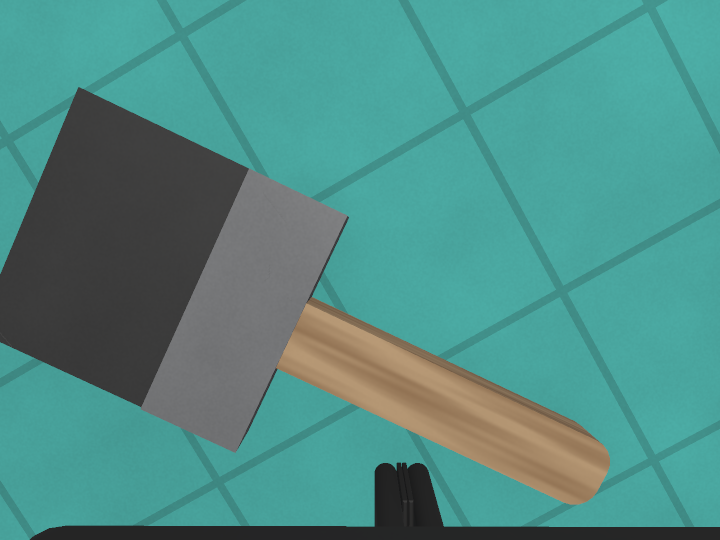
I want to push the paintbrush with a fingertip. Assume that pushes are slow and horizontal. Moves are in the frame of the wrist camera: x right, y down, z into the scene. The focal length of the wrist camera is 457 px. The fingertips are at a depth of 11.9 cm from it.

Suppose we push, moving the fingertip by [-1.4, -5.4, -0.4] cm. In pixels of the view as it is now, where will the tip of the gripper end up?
[348, 291]

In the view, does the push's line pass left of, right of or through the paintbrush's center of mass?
Right of it

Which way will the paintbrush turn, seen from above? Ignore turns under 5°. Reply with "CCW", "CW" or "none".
CCW

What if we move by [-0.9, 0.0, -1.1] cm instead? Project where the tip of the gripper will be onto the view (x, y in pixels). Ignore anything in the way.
[368, 520]

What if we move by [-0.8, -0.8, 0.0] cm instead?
[372, 468]

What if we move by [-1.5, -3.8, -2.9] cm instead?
[338, 379]
